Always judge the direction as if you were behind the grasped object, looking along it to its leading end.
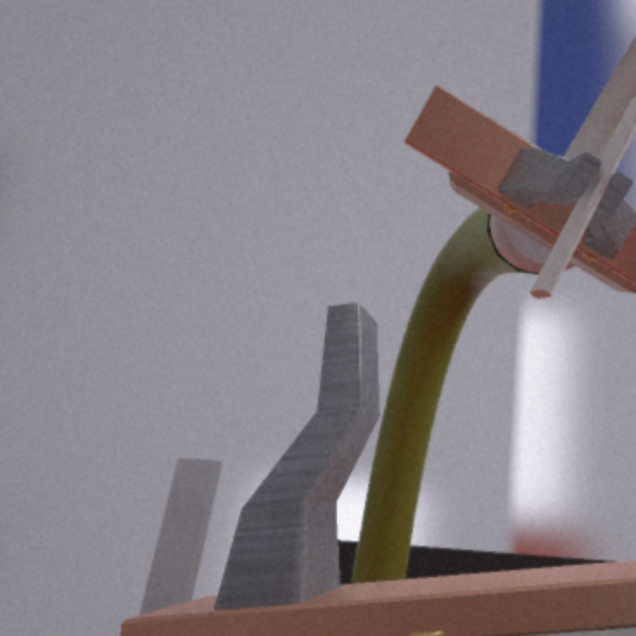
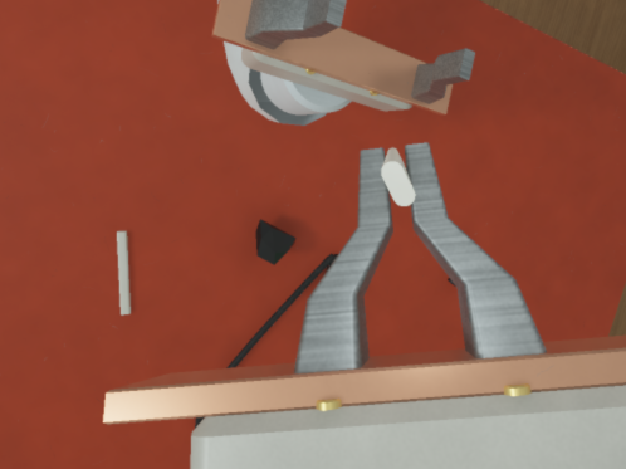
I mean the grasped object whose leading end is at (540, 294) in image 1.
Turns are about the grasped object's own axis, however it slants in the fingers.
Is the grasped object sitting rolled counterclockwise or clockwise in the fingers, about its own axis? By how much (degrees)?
21° counterclockwise

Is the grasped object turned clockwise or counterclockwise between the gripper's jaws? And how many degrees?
21° counterclockwise
